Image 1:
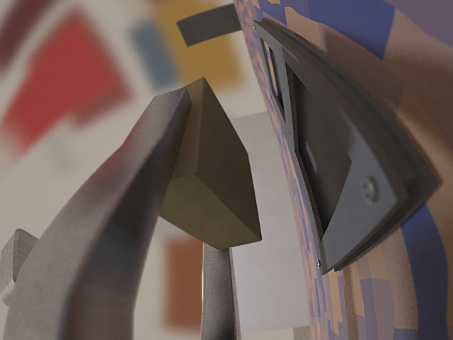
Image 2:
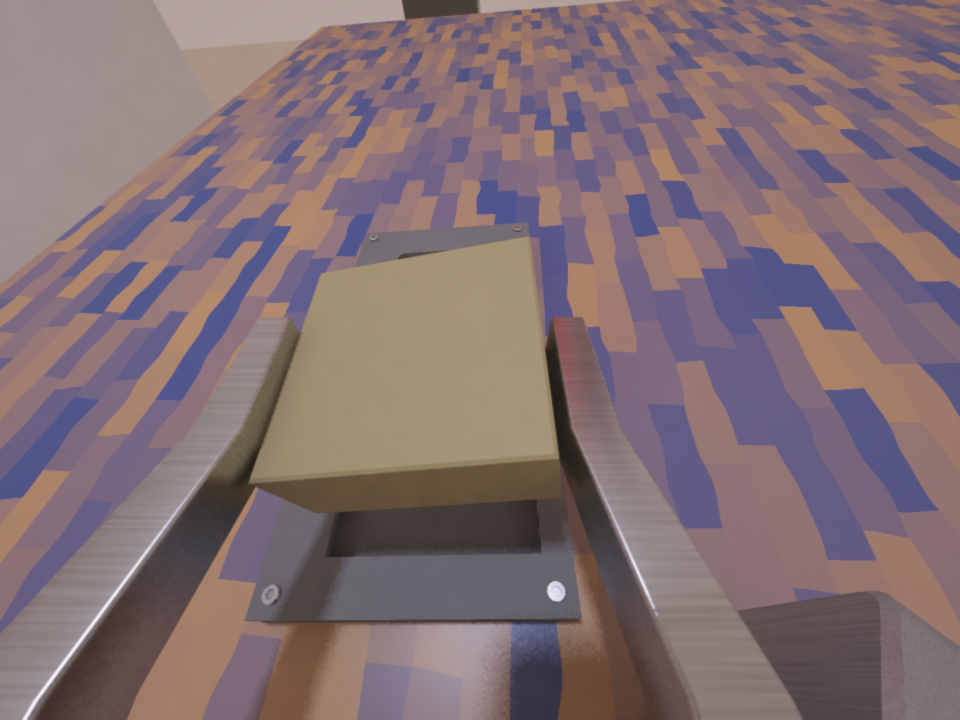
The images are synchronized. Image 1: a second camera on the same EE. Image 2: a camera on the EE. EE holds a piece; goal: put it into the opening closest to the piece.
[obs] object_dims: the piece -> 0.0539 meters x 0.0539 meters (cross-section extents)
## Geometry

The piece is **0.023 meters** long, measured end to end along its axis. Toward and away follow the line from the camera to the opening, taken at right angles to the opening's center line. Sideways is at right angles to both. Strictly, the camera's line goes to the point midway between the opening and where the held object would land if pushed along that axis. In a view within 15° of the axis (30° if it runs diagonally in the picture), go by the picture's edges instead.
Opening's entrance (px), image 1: (309, 153)
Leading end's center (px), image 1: (234, 158)
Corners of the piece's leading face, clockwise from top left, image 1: (205, 77), (248, 153), (262, 238), (197, 171)
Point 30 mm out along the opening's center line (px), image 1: (240, 168)
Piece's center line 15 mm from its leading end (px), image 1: (202, 169)
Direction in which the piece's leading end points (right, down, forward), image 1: [0.91, -0.31, -0.28]
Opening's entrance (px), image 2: (438, 452)
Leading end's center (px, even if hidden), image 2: (440, 395)
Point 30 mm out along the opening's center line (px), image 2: (419, 402)
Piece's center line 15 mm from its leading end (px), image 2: (420, 362)
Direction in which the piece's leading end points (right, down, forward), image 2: [0.21, 0.57, 0.80]
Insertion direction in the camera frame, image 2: [0.08, 0.61, 0.79]
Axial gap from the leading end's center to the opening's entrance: 31 mm
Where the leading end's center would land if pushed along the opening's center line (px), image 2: (456, 447)
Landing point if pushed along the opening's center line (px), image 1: (308, 142)

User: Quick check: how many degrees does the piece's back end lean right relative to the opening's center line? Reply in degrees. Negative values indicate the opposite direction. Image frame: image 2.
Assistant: -8

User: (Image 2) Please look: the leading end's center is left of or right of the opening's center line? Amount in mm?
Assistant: 6 mm right

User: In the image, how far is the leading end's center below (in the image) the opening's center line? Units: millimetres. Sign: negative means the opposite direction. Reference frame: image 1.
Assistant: -5

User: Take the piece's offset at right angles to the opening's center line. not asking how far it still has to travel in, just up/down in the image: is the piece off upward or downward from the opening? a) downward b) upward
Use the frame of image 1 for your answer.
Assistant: b
